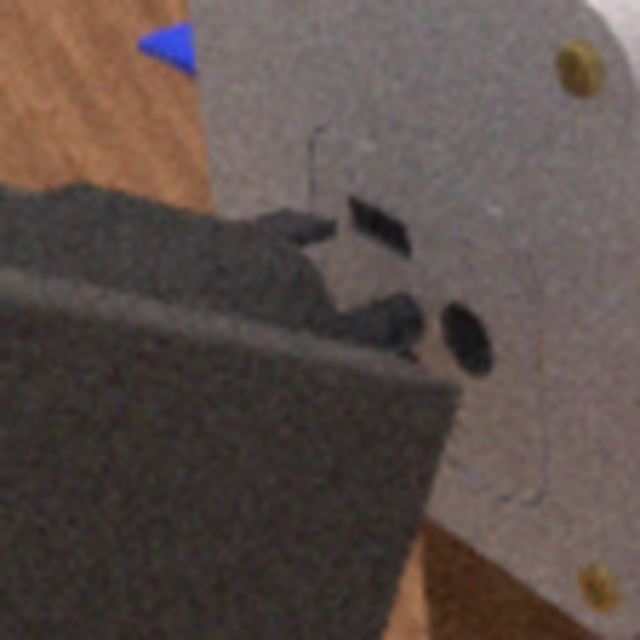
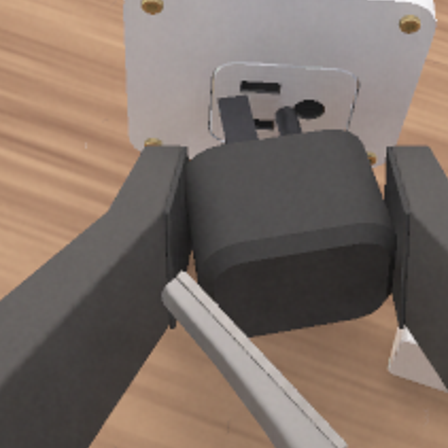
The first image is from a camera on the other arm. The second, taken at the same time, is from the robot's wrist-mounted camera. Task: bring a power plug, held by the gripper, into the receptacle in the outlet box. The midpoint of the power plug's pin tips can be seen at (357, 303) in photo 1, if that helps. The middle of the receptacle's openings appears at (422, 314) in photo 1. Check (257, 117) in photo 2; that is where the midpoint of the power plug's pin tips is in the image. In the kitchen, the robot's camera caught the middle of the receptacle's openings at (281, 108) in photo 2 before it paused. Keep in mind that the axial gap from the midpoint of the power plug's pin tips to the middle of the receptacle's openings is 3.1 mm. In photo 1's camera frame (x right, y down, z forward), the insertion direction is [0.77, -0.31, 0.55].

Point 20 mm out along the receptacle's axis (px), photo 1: (226, 408)
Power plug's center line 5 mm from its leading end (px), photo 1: (316, 318)
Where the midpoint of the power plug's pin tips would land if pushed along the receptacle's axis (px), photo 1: (385, 290)
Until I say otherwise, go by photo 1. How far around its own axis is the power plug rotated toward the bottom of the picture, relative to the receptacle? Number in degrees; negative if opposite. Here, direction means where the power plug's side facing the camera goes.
-6
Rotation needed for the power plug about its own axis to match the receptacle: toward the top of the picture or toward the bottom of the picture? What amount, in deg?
Down, 6°
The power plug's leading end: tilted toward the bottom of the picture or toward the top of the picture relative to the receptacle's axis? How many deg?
Down, 3°
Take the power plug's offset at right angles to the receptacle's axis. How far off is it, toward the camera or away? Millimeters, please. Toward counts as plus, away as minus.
-4.0 mm
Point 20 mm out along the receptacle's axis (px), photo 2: (281, 186)
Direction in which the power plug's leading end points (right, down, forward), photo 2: [-0.19, -0.66, 0.72]
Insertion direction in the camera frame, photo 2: [0.00, -0.80, 0.60]
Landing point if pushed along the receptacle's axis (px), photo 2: (258, 105)
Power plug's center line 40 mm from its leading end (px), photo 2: (295, 263)
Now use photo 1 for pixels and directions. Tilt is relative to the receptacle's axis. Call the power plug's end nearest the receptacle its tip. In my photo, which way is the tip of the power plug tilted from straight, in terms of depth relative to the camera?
Away from the camera
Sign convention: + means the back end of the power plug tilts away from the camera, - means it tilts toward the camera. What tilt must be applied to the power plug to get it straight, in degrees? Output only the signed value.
+15
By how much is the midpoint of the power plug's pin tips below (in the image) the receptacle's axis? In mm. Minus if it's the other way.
-3.1
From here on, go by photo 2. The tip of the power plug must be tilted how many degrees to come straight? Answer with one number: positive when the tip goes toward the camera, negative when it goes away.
+11°
